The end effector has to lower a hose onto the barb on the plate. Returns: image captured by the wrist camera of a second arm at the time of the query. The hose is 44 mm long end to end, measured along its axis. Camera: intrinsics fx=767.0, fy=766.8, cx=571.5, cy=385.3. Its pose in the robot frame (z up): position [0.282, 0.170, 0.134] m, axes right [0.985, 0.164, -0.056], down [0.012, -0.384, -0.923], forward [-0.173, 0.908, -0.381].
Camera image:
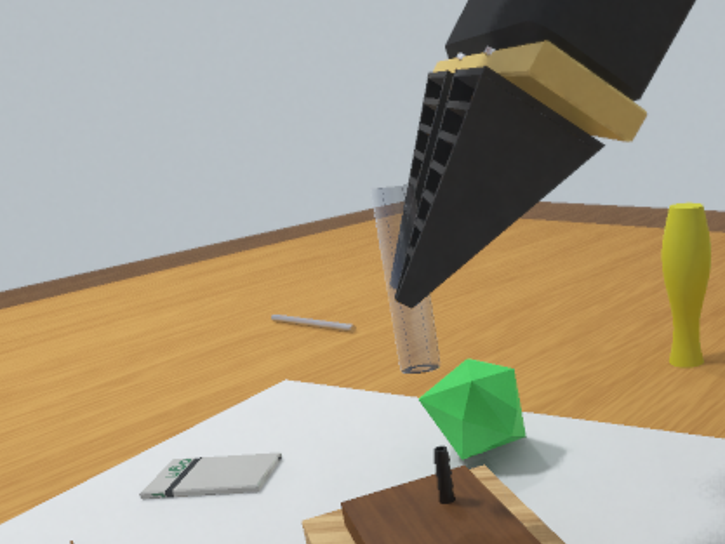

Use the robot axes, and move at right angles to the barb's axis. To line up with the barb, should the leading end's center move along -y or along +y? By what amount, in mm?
-y, 0.5 mm
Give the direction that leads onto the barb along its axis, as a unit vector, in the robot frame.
[0.00, 0.00, -1.00]
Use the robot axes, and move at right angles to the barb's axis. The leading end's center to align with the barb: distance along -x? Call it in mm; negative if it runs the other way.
-2.4
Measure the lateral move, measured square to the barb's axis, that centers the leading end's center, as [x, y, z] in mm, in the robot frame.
[2.4, -0.5, 0.0]
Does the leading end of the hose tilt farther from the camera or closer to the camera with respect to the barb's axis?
closer
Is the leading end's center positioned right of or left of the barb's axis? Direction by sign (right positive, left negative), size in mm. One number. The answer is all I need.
-2.0
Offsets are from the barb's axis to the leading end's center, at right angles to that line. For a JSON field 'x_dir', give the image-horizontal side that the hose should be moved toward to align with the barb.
right
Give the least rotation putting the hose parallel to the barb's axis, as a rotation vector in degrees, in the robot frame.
[6, 4, 0]
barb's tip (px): (440, 448)
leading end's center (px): (420, 368)
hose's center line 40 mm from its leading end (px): (395, 205)
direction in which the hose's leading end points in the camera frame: [0.10, 0.96, 0.27]
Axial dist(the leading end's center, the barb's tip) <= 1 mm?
no
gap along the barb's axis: 22.0 mm
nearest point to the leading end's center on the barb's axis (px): (429, 369)
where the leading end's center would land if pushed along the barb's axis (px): (432, 447)
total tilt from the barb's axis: 7°
